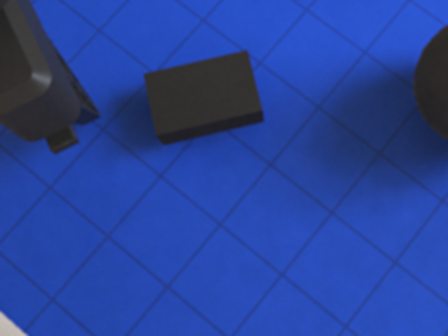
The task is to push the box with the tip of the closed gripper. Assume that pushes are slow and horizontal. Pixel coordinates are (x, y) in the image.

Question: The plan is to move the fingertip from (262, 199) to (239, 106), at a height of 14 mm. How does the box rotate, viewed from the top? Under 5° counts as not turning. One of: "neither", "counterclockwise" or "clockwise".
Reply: counterclockwise
